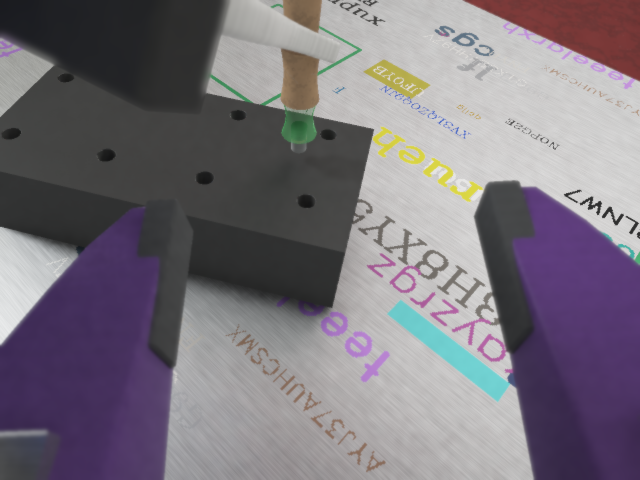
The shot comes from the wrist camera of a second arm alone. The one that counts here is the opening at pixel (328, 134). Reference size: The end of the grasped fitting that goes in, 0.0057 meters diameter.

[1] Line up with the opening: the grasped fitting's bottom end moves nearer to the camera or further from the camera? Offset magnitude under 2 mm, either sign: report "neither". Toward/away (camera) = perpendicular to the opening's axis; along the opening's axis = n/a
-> Further
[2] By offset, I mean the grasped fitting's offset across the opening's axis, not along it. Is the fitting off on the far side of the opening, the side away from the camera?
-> No
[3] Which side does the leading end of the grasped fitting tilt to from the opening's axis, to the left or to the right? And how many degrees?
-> 2.3° right
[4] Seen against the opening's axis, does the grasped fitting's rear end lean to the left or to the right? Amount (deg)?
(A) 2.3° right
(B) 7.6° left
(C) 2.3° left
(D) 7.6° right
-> C
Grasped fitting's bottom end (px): (298, 148)
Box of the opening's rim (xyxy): [320, 129, 336, 139]
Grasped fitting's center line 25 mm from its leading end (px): (300, 90)
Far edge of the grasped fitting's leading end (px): (299, 143)
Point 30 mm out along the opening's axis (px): (337, 67)
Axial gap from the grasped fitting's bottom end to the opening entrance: 5 mm
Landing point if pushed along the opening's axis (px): (297, 157)
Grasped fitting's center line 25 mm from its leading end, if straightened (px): (303, 91)
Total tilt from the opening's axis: 2.4°
